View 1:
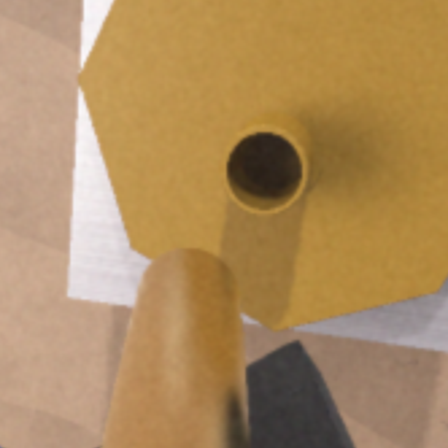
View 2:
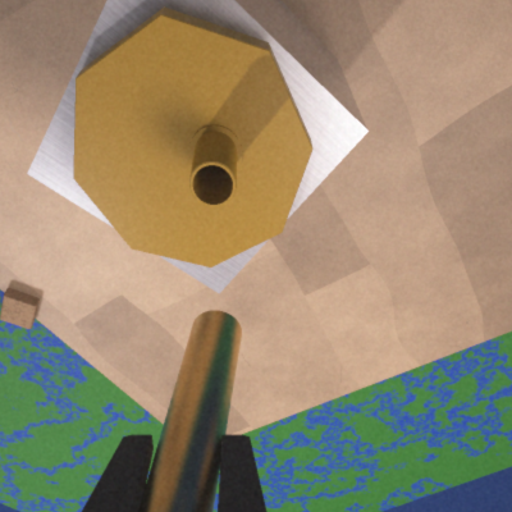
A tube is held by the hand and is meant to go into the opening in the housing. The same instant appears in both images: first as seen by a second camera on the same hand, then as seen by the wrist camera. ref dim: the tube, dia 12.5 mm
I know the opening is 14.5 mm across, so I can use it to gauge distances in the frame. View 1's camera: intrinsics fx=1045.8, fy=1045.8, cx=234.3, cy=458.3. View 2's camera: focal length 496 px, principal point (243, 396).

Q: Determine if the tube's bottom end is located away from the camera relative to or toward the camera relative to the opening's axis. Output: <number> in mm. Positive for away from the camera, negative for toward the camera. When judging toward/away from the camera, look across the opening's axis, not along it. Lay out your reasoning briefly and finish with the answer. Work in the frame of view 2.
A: Leading end at (217, 331), opening at (212, 185)
Gap along the axis ≈ 81.2 mm
Pushed straight in, it lands at (225, 180)
Its miss has a component of 6.1 px toward the camera
Scale that way ≈ 2.75 px/mm
Offset = 6.1 / 2.75 = 2.2 mm
Answer: -2.2
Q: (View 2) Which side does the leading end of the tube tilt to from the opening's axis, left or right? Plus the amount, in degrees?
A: right, 6°
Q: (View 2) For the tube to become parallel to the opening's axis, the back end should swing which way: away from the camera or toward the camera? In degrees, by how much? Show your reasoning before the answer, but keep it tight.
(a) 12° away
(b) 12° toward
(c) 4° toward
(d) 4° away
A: If it were straight, the tube would be seen about 41° from end-on
It's seen about 37° from end-on
Its back end leans 41 - 37 = 4° toward the camera, so its leading end points away from the camera
Answer: d
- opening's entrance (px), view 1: (264, 171)
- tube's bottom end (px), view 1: (188, 298)
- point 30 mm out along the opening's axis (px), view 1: (250, 197)
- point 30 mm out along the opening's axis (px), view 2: (209, 229)
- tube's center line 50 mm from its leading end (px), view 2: (178, 500)
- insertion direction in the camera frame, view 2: [0.00, -0.75, 0.66]
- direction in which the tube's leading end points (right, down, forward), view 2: [0.10, -0.69, 0.72]
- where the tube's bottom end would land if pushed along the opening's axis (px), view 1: (249, 191)
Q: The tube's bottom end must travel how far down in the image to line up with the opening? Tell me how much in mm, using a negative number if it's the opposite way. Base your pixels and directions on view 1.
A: -3.8
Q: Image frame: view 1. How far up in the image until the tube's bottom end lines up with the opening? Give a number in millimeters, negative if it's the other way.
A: 3.8
